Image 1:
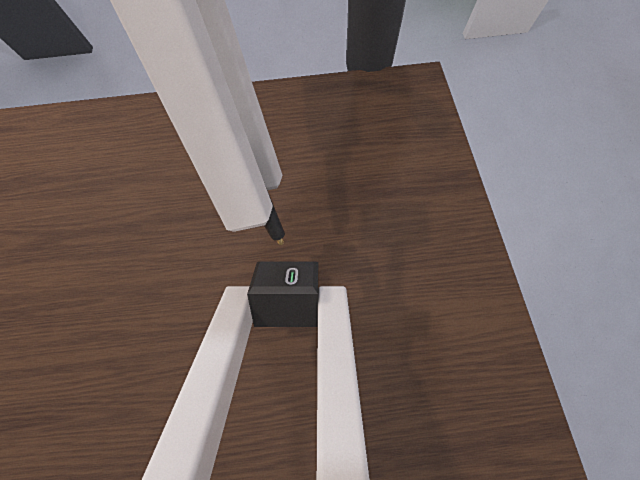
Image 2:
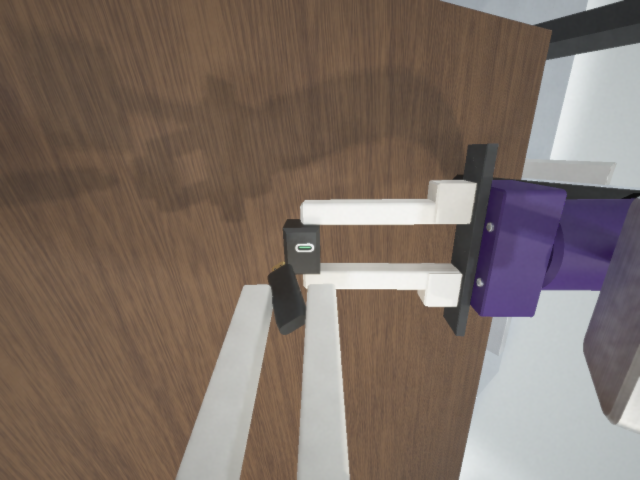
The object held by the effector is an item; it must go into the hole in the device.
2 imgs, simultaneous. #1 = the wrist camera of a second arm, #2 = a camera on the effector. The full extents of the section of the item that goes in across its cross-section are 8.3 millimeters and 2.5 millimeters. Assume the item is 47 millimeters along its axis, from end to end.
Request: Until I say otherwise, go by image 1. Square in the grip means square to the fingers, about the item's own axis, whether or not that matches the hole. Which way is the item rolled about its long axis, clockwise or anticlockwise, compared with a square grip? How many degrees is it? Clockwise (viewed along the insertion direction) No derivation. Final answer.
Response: 26 deg anticlockwise
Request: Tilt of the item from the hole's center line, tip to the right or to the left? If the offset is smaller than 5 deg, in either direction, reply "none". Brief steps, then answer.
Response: Tip at [278, 239]
10 mm back along its center line: [272, 225]
If it were straight, that would be at [277, 221]
The difference has a component of 4.7 px to the left
At about 2.22 px/mm, that's 4.7 / 2.22 = 2.1 mm
Its rear end leans asin(2.1 / 10) = 12° that way, so its tip points to the right
Final answer: right
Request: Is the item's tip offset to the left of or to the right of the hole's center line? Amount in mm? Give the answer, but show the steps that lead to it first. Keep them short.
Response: Tip at [278, 239], hole at [291, 275]
Gap along the axis ≈ 9.8 mm
Pushed straight in, it lands at [280, 255]
Its miss has a component of 9.4 px to the left
Scale that way ≈ 2.11 px/mm
Offset = 9.4 / 2.11 = 4.5 mm
Final answer: 4.5 mm left
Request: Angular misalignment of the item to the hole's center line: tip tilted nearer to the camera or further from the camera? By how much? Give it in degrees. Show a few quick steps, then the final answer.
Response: Tip at [278, 239]
10 mm back along its center line: [272, 225]
If it were straight, that would be at [277, 221]
The difference has a component of 2.7 px nearer to the camera
At about 1.11 px/mm, that's 2.7 / 1.11 = 2.4 mm
Its rear end leans asin(2.4 / 10) = 14° that way, so its tip points further from the camera
Final answer: 14 deg further
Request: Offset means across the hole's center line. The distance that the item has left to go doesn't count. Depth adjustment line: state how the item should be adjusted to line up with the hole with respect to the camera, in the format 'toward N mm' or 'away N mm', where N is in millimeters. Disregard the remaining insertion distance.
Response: toward 15.9 mm
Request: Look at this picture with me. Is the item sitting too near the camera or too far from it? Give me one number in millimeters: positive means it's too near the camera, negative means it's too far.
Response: -15.9 mm
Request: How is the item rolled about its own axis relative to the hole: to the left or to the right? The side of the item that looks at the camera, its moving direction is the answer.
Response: right
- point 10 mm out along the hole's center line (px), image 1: [290, 258]
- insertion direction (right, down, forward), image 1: [0.00, 0.83, 0.56]
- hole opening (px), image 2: [304, 247]
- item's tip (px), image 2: [278, 265]
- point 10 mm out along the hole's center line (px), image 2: [303, 254]
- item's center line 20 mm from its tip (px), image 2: [283, 286]
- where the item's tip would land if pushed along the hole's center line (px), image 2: [280, 259]
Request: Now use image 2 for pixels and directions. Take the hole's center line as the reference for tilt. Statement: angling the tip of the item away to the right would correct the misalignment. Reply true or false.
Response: true
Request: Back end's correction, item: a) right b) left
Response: b
